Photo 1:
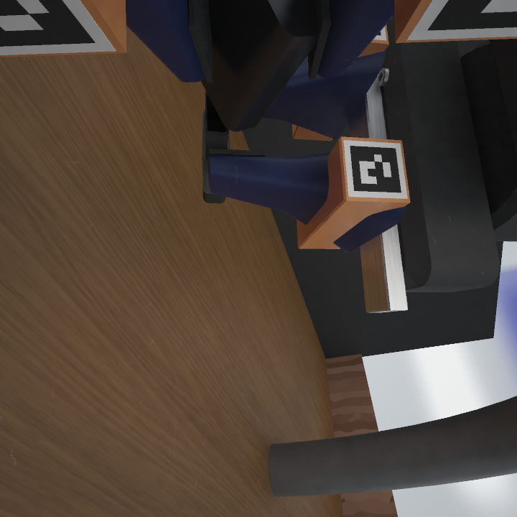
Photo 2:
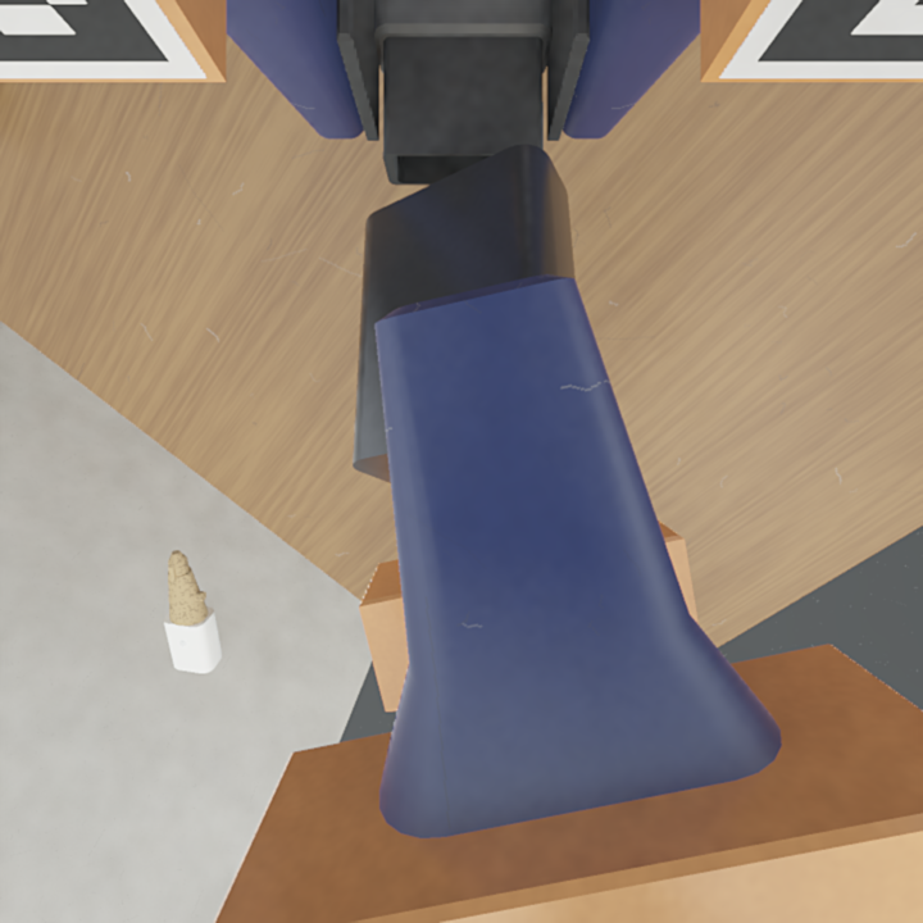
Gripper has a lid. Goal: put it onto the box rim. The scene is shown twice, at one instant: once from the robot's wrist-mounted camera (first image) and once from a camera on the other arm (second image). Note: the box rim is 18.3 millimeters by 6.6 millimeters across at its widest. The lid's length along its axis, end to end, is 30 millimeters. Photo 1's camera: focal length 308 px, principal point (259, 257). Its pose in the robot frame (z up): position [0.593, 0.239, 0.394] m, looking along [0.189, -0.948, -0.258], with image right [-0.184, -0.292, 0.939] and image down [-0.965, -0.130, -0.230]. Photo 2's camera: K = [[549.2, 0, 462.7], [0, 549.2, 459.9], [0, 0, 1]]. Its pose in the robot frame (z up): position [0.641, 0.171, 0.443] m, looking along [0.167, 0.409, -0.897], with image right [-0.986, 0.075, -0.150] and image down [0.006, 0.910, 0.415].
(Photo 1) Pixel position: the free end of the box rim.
(217, 106)
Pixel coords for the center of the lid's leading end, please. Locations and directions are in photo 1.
(225, 90)
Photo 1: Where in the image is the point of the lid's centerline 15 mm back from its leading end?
(248, 44)
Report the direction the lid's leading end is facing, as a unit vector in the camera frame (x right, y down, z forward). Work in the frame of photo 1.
[-0.43, 0.19, 0.88]
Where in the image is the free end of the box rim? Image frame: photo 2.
(463, 170)
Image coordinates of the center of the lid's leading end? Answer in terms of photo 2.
(463, 212)
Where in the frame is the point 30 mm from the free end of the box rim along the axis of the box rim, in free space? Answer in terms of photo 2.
(463, 422)
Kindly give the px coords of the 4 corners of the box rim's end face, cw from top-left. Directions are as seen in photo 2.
(381, 153), (544, 153), (536, 185), (389, 185)
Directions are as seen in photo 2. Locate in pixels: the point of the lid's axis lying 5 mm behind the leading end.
(464, 249)
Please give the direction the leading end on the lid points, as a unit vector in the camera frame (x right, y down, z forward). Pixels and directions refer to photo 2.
[-0.01, -0.95, 0.31]
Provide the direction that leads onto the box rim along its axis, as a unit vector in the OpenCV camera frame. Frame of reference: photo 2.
[0.00, -1.00, 0.03]
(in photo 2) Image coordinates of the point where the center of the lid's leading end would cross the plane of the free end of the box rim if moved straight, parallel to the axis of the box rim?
(463, 160)
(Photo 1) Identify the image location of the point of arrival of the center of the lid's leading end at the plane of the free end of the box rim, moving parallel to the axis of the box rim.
(224, 106)
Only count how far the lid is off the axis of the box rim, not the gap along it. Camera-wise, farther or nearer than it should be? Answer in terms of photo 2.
Nearer
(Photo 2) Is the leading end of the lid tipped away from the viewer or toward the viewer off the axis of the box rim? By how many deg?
16° away
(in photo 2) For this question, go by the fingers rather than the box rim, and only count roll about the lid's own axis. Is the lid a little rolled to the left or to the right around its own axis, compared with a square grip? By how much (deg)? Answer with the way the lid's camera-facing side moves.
29° left
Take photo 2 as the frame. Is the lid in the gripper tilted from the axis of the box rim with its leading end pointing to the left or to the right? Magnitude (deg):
1° left
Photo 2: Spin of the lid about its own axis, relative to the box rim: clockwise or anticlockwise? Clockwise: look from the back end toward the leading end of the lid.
anticlockwise
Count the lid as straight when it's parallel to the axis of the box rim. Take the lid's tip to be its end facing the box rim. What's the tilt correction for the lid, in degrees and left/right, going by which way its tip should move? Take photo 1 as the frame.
16° right
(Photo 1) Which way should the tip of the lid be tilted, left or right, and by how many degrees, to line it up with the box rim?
Right, 16 degrees
